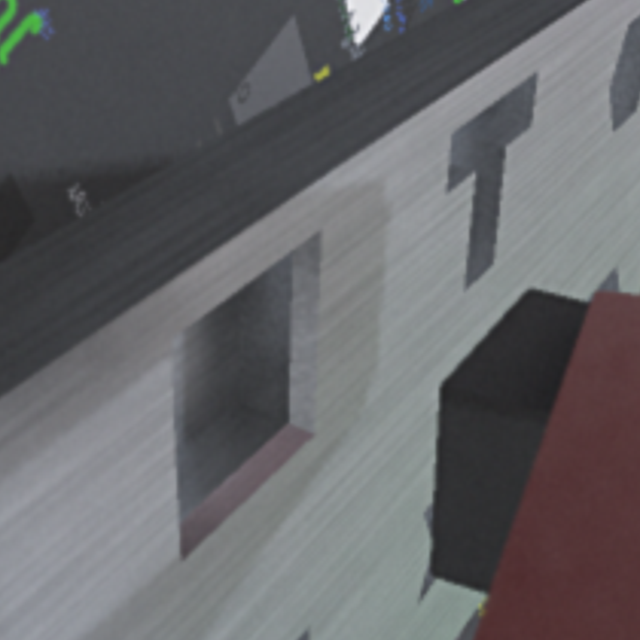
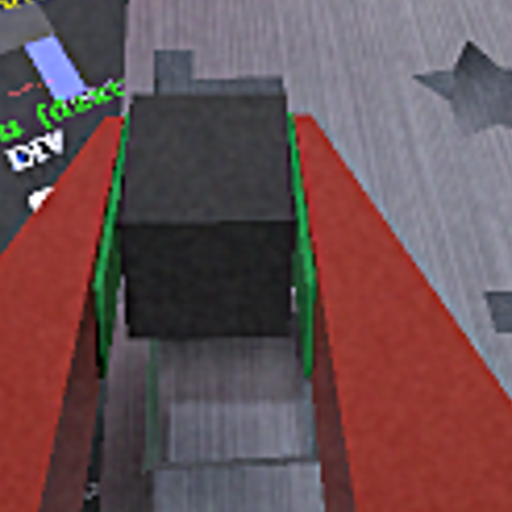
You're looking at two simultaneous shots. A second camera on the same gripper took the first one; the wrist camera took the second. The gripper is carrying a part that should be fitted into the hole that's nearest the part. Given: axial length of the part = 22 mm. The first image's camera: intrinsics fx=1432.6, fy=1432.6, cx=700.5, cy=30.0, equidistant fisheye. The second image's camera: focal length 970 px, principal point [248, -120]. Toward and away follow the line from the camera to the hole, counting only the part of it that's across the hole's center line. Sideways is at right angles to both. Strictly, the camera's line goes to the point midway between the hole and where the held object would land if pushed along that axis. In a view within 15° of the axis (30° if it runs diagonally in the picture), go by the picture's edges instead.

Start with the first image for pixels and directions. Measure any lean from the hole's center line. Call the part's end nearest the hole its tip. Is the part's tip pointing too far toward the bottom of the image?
Yes

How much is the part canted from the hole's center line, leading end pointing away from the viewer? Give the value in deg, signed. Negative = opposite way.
-1

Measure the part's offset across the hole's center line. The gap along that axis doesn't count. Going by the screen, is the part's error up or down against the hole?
The error is up on the screen.

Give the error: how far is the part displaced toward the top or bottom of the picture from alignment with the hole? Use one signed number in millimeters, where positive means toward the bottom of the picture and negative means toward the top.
-4.3 mm

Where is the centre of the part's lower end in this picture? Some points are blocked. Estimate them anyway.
[477, 427]

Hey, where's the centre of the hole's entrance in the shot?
[251, 392]

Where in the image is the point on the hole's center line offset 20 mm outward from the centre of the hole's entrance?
[438, 464]

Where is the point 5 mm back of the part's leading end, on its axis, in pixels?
[529, 442]

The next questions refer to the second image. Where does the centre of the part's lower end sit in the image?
[209, 270]

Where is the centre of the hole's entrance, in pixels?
[233, 374]

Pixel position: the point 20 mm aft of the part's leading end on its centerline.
[208, 164]

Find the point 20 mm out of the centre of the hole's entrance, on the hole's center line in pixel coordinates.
[239, 293]

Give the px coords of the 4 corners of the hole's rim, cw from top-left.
[161, 309], [298, 305], [314, 448], [159, 454]

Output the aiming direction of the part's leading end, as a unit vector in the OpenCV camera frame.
[-0.01, 0.85, 0.53]

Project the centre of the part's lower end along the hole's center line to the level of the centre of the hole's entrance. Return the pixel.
[205, 363]

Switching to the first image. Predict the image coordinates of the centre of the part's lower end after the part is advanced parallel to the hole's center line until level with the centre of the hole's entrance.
[261, 349]
